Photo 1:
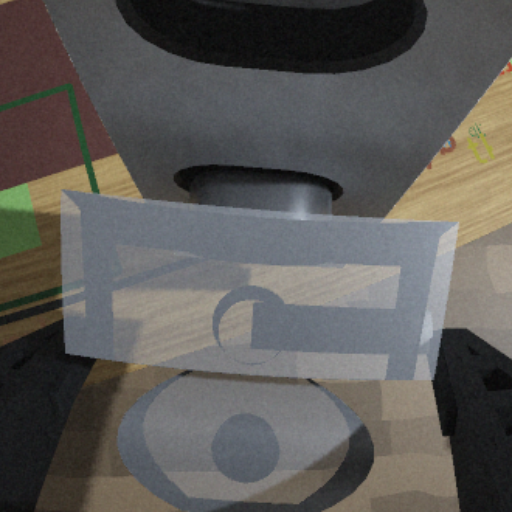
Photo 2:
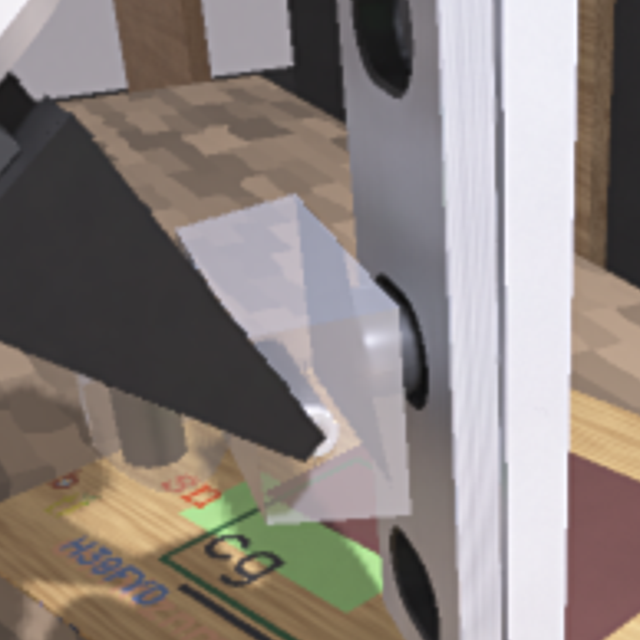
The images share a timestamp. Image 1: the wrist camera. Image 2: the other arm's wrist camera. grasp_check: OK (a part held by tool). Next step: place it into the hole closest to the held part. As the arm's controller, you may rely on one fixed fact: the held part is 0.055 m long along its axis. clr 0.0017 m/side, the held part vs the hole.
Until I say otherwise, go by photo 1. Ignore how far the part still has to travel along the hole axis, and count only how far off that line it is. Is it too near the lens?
Yes
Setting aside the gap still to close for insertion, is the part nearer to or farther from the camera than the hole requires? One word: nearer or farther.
nearer
